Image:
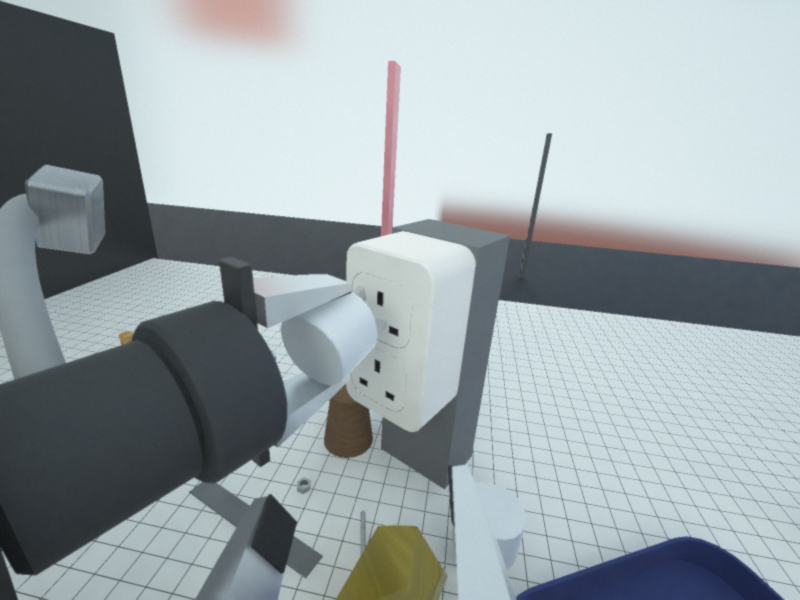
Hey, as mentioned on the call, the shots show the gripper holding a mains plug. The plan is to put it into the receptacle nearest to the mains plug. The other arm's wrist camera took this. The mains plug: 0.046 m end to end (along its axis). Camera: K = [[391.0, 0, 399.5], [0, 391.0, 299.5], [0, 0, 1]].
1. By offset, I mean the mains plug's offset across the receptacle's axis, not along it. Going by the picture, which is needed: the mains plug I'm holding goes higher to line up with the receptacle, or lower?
lower
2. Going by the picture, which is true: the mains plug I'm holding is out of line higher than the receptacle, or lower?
higher
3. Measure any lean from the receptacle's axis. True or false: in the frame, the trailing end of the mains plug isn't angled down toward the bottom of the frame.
False
